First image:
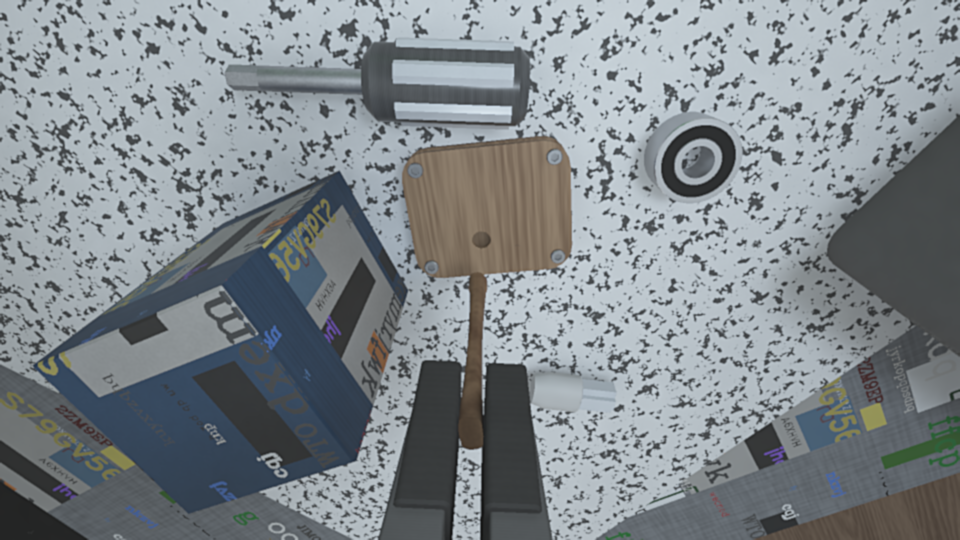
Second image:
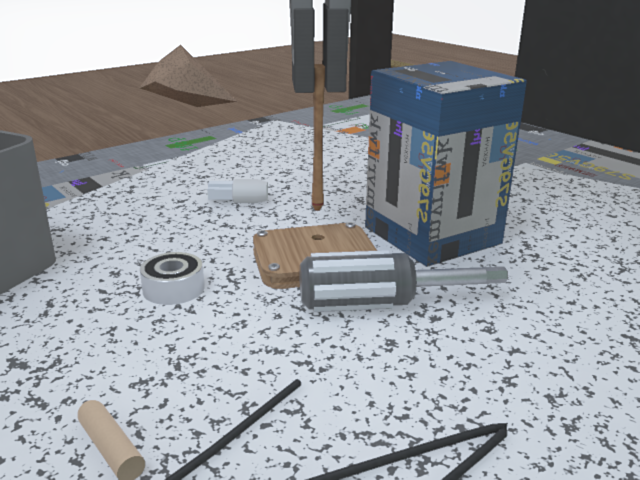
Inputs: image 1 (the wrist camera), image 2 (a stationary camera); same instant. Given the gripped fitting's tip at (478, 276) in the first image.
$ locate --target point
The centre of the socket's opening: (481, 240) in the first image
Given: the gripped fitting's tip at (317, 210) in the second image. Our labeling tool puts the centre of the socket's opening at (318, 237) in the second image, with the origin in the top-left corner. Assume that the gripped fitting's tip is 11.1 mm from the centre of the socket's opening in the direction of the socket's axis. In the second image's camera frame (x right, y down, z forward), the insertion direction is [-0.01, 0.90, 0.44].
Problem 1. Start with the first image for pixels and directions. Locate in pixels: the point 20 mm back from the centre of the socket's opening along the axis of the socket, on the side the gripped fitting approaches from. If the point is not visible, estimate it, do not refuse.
(480, 264)
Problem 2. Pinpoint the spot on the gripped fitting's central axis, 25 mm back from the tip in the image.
(476, 314)
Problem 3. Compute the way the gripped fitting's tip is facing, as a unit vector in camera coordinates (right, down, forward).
[0.02, -0.46, 0.89]
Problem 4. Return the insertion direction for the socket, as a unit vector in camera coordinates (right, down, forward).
[0.02, -0.45, 0.89]
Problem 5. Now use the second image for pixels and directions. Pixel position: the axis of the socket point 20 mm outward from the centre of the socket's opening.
(318, 201)
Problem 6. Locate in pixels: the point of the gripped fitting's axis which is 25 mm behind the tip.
(317, 164)
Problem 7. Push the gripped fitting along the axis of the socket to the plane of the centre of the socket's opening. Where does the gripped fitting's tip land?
(317, 229)
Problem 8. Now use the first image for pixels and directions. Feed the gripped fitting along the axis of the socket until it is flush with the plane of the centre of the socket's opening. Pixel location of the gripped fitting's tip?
(479, 262)
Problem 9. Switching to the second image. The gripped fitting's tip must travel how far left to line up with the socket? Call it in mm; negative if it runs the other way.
-0.3
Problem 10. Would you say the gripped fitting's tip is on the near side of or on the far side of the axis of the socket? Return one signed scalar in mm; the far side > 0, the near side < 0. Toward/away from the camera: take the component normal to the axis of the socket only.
9.4
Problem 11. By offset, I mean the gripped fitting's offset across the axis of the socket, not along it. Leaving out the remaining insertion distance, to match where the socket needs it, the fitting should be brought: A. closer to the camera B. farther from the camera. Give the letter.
A
